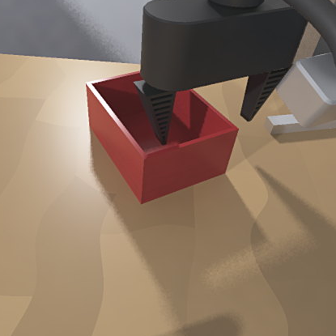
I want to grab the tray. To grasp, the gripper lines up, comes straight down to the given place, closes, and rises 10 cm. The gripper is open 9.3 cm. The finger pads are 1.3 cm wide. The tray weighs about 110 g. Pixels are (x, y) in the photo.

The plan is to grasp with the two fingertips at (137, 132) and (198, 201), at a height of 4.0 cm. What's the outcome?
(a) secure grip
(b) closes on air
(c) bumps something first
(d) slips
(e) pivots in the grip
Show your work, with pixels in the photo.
Way in: clear.
The fingers overlap it by 1.4 cm from their tips.
Width at the pads: 0.4 cm
Once gripped, the pads press on it head-on.
Weight: about 110 g
Center of mass: (153, 132), 6.7 cm horizontally from the middle of where it's gripped
The pads can hold that.
Answer: a
